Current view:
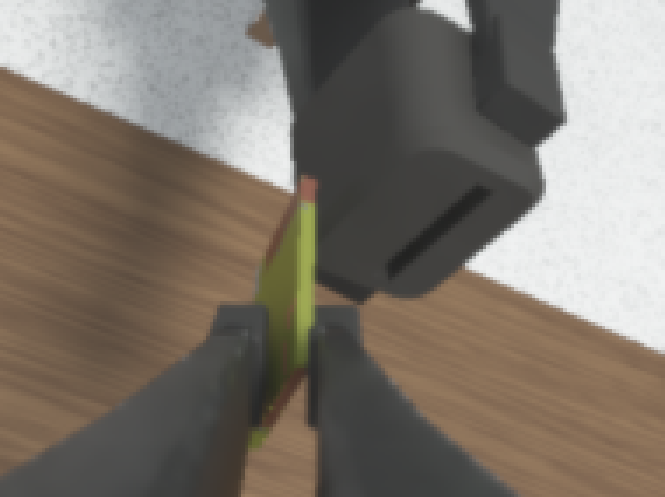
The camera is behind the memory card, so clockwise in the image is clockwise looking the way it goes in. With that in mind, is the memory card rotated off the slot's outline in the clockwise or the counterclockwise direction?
It's rotated off in the counterclockwise direction.
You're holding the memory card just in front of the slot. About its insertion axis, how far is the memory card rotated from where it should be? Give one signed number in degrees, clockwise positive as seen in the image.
-16°
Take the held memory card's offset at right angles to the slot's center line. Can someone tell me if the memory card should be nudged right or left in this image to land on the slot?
It should be nudged right.
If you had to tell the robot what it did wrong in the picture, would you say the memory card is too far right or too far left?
I'd say it's too far left.
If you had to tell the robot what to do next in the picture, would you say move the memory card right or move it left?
I'd say move it right.
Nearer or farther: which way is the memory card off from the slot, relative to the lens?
Nearer
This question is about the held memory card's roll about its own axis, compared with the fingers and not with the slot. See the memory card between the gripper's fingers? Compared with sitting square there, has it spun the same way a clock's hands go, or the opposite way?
It has spun the same way as a clock's hands, by 18°.
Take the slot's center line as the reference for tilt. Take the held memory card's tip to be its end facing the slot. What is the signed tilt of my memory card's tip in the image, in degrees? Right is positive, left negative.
5°
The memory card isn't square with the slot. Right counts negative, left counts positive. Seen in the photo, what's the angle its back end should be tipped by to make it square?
-5°
